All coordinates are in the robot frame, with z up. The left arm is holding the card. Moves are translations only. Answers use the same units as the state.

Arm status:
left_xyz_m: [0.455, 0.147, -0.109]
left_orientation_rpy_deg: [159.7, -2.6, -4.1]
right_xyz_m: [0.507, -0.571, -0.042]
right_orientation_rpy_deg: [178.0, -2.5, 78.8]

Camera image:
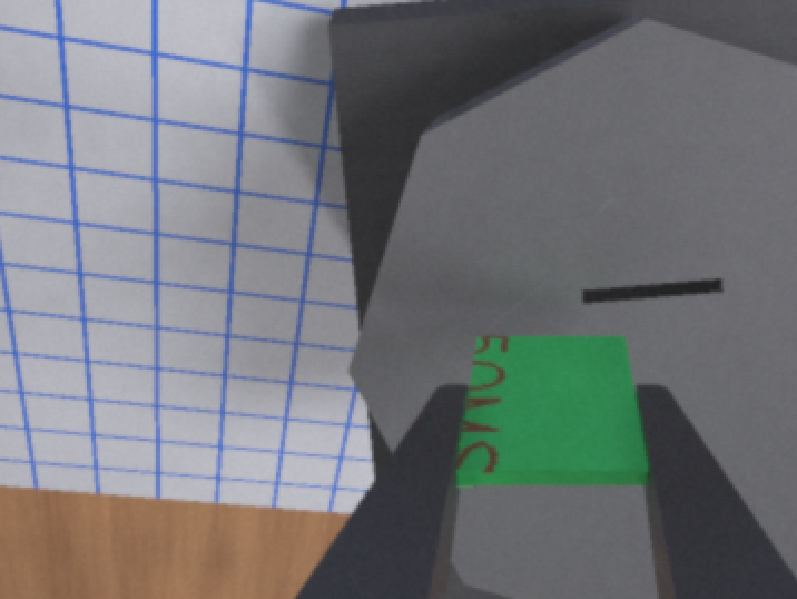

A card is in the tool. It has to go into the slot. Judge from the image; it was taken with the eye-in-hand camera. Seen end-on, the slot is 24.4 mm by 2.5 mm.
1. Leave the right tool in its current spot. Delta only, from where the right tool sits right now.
[0.000, 0.000, 0.000]
